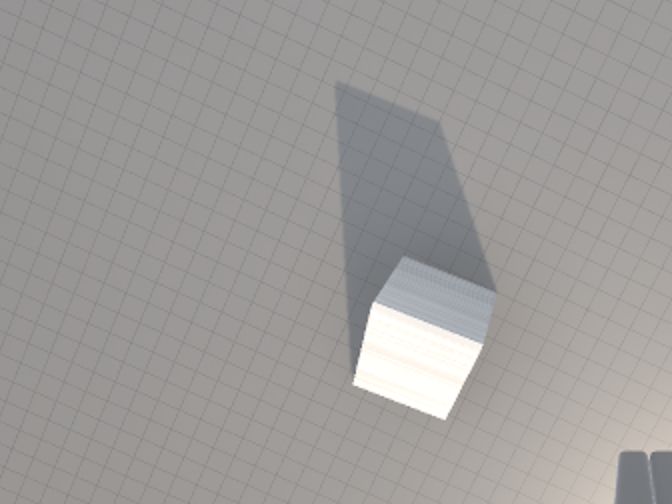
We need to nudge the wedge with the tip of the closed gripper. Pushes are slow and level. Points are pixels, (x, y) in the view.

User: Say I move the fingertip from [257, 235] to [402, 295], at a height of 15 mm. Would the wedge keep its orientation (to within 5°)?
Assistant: No
